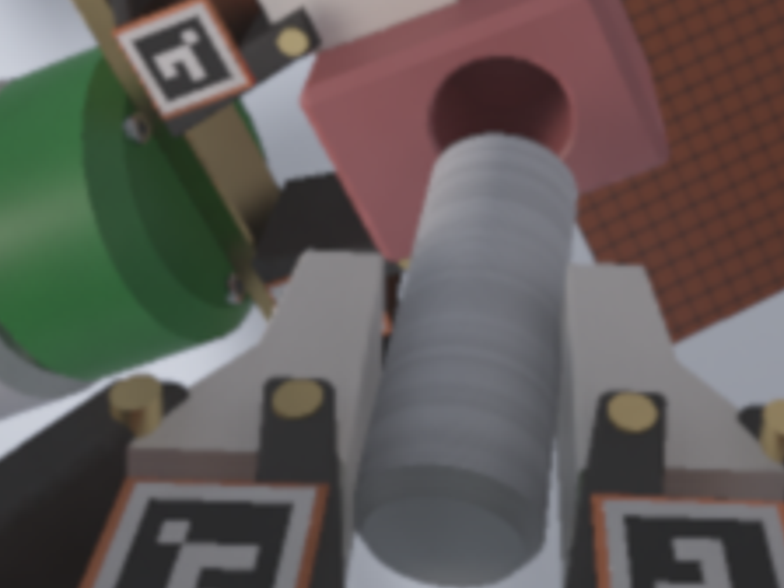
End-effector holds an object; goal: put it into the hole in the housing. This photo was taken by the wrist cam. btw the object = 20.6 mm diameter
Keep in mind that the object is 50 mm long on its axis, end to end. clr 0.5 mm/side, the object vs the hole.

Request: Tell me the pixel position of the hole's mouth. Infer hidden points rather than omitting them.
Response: (502, 122)
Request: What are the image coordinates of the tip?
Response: (505, 179)
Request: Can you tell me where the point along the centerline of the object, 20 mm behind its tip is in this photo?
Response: (485, 297)
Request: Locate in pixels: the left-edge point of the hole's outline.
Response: (430, 120)
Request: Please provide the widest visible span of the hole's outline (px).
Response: 142
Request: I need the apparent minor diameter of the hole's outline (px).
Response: 125
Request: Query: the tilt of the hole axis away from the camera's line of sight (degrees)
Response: 31
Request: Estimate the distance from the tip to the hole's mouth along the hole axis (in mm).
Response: 11.7
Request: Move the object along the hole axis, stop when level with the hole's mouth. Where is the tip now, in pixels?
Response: (506, 135)
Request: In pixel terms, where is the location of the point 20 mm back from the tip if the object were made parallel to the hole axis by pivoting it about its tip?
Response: (503, 272)
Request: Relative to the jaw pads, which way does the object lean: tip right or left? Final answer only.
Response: right
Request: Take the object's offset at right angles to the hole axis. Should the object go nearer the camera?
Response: Yes
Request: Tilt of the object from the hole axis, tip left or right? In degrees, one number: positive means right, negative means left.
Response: 6
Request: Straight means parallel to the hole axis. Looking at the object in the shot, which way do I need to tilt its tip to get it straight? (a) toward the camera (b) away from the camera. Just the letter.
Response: b
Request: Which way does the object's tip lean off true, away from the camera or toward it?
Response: Toward
